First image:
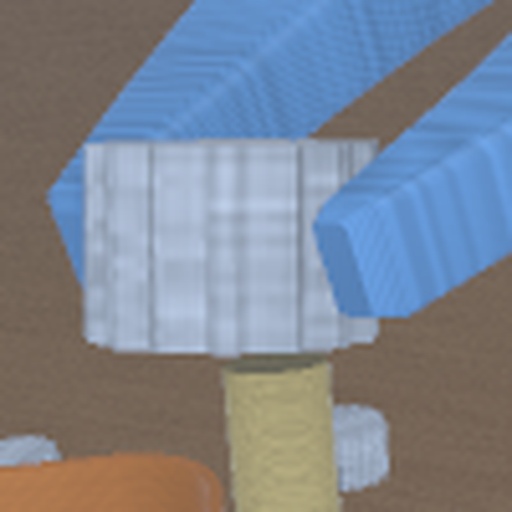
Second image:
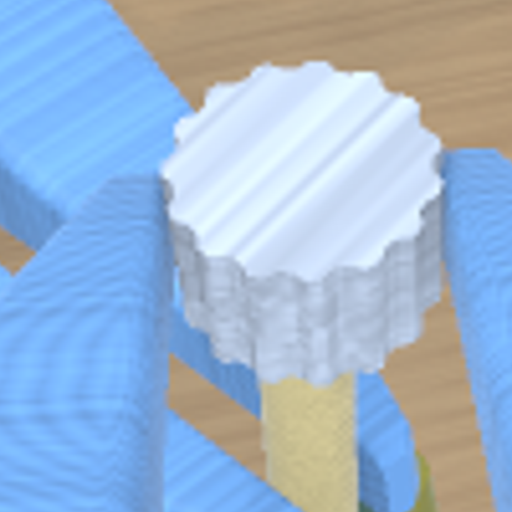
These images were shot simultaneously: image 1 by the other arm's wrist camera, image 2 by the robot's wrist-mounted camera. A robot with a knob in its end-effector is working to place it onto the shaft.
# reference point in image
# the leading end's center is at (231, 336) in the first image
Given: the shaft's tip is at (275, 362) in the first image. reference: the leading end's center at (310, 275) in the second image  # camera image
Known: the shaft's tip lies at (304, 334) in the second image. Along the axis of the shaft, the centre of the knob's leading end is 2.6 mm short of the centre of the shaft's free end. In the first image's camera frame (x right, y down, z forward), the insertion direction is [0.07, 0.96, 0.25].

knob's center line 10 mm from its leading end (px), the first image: (230, 194)
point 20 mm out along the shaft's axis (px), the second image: (295, 153)
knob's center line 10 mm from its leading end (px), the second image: (304, 197)
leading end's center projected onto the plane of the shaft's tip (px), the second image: (311, 297)
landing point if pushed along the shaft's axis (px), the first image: (234, 372)
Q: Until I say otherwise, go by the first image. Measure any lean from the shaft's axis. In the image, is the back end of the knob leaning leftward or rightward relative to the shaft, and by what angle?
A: Rightward, 5°
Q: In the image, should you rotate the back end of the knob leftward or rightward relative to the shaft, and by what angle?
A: Leftward, 5°
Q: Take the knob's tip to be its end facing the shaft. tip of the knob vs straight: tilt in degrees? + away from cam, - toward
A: -4°
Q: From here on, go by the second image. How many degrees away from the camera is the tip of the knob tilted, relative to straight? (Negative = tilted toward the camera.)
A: 6°
